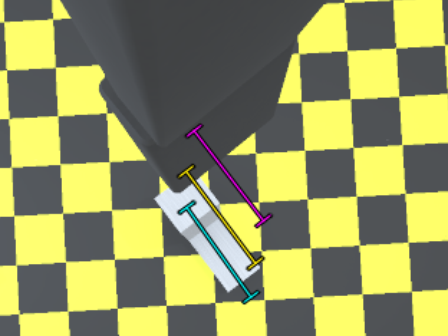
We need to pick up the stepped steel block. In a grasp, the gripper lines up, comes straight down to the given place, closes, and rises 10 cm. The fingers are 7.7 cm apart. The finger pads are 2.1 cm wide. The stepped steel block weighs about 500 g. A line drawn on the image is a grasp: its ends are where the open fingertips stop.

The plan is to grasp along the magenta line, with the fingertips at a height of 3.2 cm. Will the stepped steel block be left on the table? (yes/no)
yes
